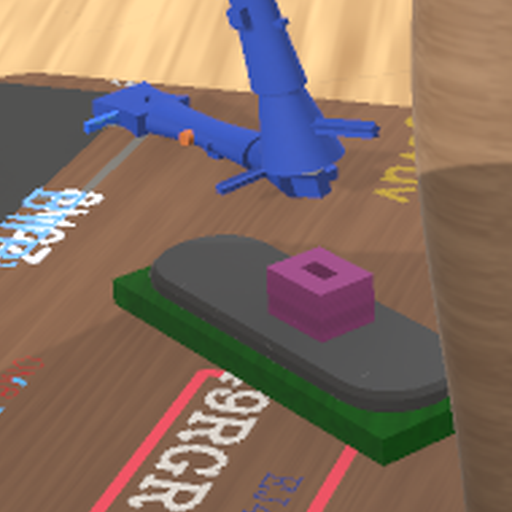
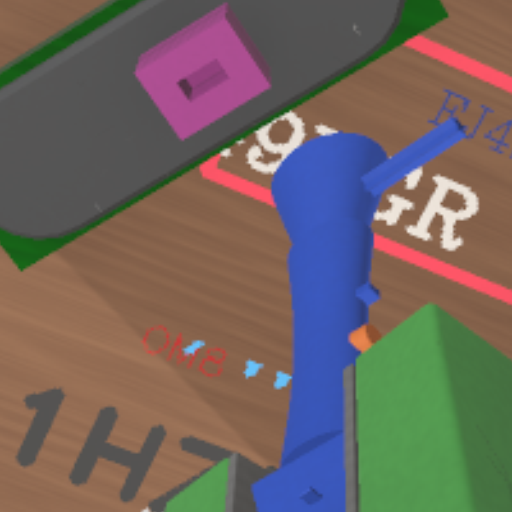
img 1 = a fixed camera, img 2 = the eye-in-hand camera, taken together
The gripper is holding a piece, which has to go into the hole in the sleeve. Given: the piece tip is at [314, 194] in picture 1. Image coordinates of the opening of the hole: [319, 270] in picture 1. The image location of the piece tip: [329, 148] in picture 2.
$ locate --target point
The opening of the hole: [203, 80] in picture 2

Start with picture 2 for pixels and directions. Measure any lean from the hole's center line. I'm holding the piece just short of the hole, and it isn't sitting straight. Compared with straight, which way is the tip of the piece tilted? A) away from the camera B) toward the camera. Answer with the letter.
B
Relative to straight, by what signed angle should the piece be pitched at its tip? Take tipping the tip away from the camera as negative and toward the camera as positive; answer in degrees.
-14°
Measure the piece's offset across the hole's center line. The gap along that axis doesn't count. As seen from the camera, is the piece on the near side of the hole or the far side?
far
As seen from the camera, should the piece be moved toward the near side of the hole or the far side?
near
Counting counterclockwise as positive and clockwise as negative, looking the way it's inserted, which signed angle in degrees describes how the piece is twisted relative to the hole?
9°
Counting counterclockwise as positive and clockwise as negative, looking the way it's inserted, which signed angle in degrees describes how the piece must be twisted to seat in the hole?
-9°
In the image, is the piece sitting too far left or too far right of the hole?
Right
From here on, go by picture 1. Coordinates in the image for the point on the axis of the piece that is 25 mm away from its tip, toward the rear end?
[259, 23]
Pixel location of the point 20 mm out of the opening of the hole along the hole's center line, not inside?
[314, 141]
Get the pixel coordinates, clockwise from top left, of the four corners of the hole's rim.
[300, 267], [315, 261], [339, 273], [323, 279]
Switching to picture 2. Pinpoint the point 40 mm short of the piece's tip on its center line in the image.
[331, 452]
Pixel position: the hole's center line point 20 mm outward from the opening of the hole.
[194, 141]
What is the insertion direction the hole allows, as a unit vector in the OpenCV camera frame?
[-0.05, -0.34, 0.94]
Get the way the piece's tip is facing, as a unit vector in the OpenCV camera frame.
[0.01, -0.56, 0.83]
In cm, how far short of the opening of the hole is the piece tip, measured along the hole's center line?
1.8 cm
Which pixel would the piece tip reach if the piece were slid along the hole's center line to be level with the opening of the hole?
[321, 93]
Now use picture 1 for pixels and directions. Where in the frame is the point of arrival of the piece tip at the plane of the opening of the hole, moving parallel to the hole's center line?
[318, 315]
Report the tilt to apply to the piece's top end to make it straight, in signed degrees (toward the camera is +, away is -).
+2°
